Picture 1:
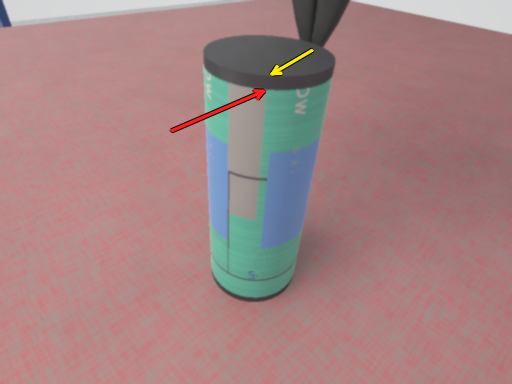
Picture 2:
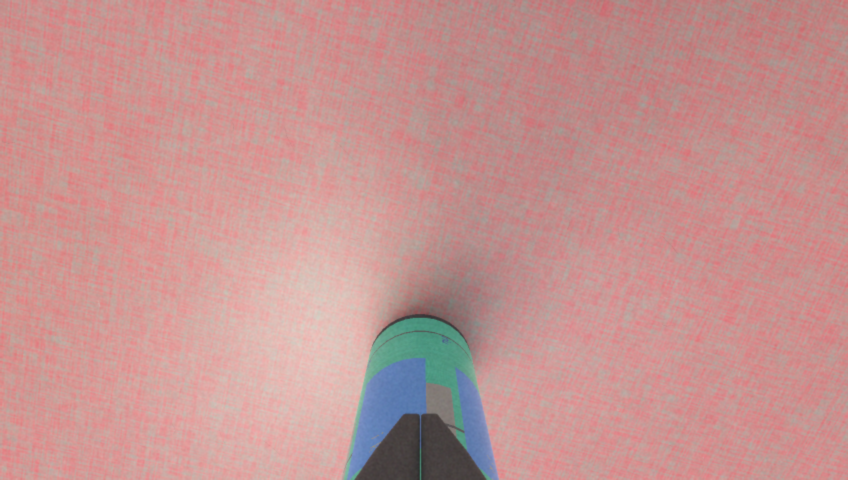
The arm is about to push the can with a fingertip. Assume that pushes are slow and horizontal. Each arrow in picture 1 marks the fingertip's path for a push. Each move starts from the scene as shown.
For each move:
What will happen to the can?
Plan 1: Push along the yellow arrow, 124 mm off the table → It starts to tip over.
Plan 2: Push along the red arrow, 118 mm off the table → It starts to tip over.
